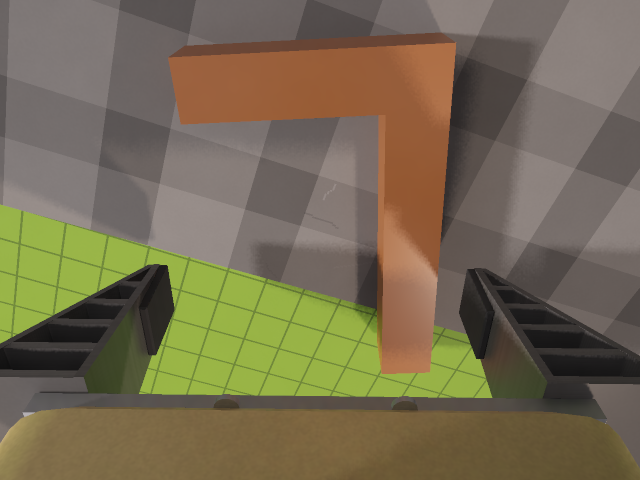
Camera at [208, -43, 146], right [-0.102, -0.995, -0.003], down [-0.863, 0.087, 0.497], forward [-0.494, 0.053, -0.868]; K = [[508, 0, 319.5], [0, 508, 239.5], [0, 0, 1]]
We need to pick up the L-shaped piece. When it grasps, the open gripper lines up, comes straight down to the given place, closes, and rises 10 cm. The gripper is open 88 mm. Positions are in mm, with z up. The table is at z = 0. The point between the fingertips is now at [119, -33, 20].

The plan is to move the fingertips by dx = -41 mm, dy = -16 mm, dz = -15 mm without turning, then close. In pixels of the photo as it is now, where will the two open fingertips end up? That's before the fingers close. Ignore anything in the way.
[251, 351] and [491, 354]

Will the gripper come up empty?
No

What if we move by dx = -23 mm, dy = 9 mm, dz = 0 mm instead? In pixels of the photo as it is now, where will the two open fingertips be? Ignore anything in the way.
[160, 347] and [430, 350]
